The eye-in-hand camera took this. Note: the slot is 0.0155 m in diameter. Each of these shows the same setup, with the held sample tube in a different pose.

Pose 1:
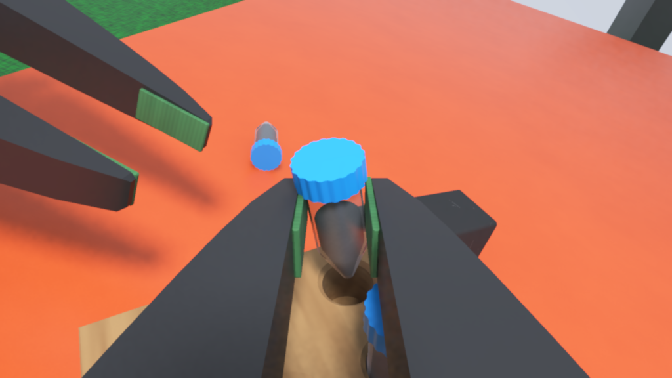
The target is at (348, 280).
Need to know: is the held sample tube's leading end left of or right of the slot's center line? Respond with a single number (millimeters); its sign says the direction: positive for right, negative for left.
-0.1
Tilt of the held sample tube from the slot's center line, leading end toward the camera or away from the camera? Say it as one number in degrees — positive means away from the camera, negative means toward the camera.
-2.4
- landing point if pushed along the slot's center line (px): (347, 276)

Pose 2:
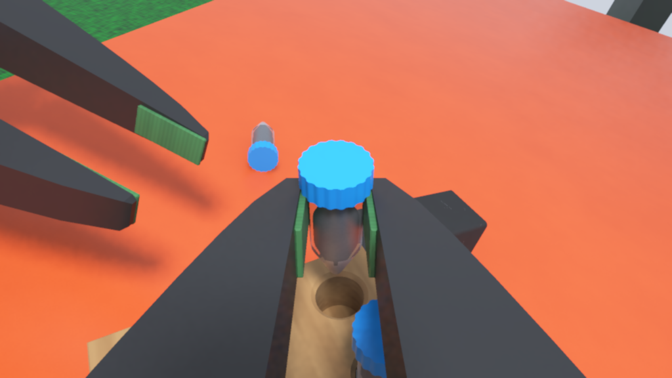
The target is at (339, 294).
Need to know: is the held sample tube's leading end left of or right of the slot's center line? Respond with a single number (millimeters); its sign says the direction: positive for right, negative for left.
-1.2
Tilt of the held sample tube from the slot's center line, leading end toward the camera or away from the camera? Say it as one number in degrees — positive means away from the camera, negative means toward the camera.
0.0
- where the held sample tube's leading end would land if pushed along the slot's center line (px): (336, 288)

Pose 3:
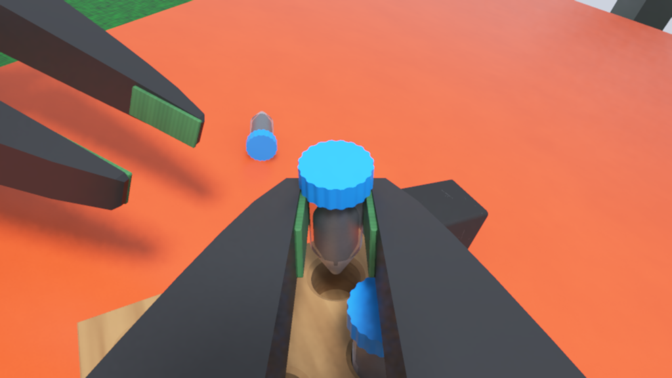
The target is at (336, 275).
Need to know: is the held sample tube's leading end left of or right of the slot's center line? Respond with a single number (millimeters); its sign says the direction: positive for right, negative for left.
0.0
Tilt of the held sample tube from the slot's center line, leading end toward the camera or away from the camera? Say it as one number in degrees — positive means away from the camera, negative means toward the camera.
0.0
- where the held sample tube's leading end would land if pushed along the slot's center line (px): (336, 275)

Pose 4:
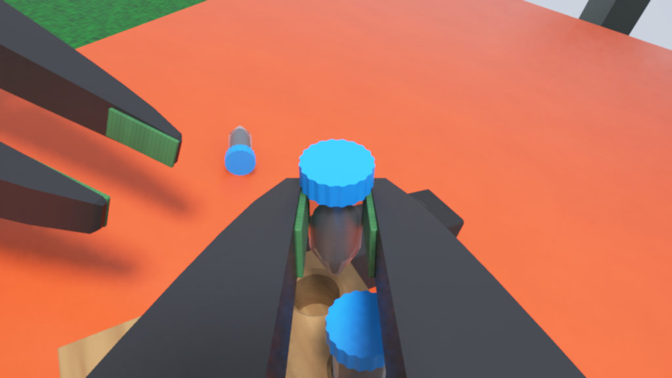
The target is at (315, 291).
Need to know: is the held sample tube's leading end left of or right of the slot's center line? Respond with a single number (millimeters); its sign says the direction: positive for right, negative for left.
6.0
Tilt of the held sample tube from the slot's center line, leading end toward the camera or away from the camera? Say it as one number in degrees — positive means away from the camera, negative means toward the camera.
-1.0
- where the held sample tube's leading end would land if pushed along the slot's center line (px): (334, 290)

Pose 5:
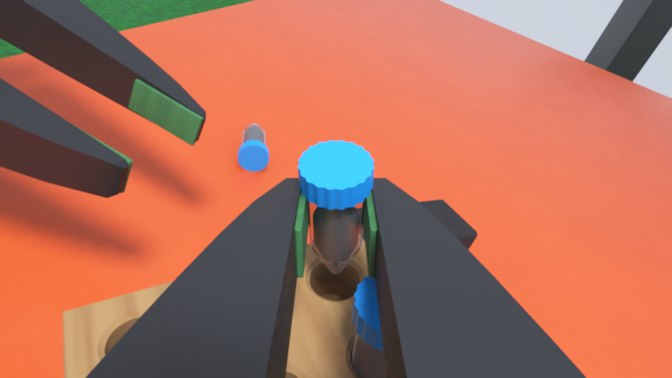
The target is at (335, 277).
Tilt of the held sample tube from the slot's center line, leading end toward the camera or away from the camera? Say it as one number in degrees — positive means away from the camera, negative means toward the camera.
4.2
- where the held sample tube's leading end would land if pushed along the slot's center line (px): (335, 272)

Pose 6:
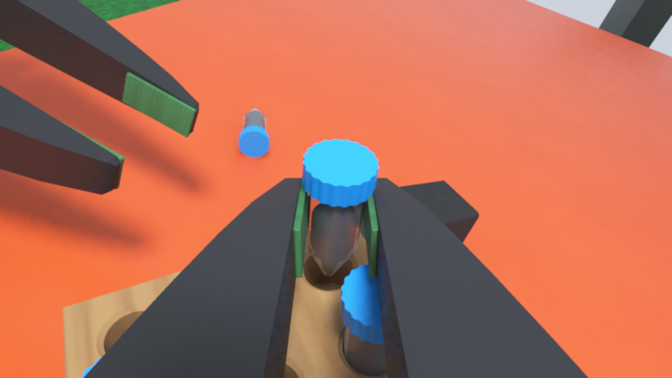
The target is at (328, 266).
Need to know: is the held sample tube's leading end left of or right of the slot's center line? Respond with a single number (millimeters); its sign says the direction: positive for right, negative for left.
0.1
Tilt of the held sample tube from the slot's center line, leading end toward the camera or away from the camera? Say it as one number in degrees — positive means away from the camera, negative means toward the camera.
-1.2
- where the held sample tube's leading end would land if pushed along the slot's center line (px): (328, 272)

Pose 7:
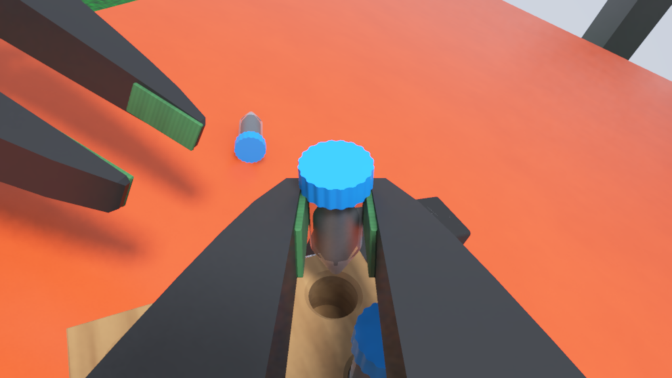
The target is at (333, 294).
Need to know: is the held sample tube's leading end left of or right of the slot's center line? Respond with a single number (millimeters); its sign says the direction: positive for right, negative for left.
-0.6
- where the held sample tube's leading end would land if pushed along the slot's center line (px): (333, 284)

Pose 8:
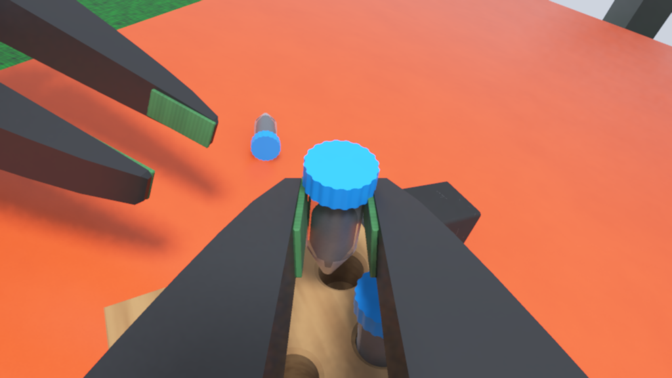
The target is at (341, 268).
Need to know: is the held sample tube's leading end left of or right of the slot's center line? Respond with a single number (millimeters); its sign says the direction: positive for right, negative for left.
-4.4
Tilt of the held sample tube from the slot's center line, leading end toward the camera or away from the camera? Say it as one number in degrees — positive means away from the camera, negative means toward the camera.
-0.2
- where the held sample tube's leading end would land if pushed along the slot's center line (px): (327, 292)
